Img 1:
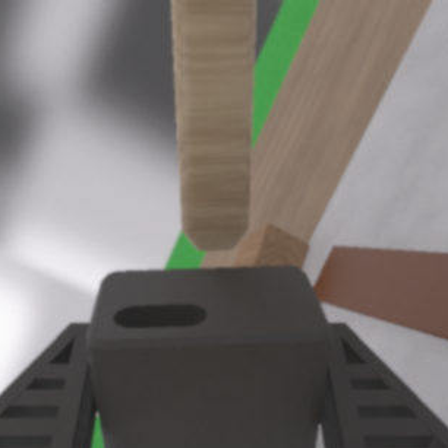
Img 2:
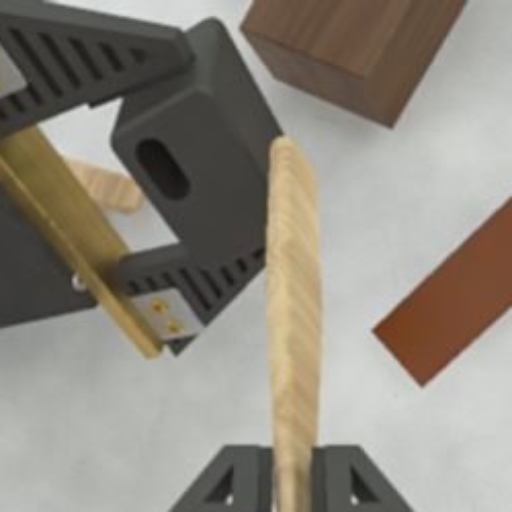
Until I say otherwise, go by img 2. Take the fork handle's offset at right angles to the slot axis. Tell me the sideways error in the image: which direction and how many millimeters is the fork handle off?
Right, 27.2 mm
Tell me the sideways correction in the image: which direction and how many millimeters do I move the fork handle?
Left, 27.2 mm
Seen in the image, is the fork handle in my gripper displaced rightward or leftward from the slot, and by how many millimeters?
Rightward, 27.2 mm
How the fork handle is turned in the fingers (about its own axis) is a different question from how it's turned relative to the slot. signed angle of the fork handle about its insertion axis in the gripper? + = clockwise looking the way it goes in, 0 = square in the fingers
-31°
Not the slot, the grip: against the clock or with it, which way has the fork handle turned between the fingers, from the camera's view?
against
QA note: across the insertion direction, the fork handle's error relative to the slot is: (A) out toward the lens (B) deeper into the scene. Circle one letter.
A
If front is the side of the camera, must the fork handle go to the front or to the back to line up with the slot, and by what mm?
To the back, 8.2 mm.
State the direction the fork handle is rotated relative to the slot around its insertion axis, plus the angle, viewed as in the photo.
counterclockwise, 3°
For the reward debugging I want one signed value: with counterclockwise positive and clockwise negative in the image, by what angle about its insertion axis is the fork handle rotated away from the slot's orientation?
3°
